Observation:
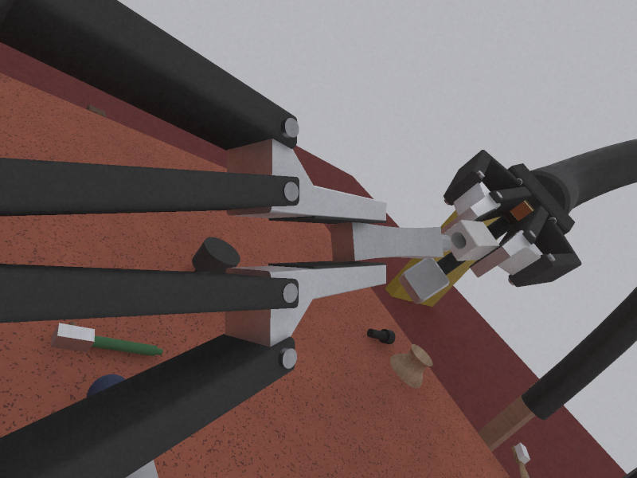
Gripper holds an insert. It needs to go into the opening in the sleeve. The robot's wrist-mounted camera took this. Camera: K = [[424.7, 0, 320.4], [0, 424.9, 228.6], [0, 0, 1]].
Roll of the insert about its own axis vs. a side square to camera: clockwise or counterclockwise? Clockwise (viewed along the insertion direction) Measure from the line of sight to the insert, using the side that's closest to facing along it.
Counterclockwise
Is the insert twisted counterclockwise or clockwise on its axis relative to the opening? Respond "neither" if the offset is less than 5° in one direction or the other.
Clockwise
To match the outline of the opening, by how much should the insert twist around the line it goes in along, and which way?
Anticlockwise, 29°.
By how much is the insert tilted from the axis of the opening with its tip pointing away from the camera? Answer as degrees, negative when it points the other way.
0
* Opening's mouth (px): (458, 240)
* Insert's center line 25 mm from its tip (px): (414, 242)
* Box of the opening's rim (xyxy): [451, 231, 466, 249]
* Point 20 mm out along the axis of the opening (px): (436, 240)
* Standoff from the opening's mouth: 10.9 mm
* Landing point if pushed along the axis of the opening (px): (457, 243)
